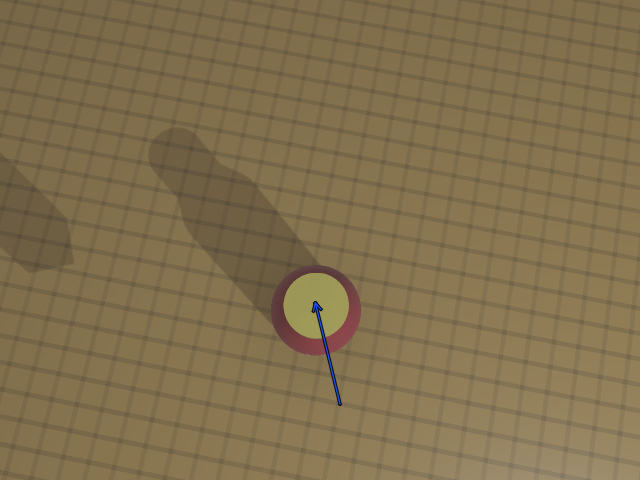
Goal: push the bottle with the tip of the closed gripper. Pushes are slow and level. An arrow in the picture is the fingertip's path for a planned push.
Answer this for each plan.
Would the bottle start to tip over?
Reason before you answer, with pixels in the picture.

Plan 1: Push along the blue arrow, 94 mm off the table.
Center of mass: (315, 313)
Path: (340, 404) to (315, 302)
The push is 94 mm up, and the edge of the base is 22 mm past the center of mass.
Tipping takes table friction over about 0.2, and most tables have more.
Answer: Yes
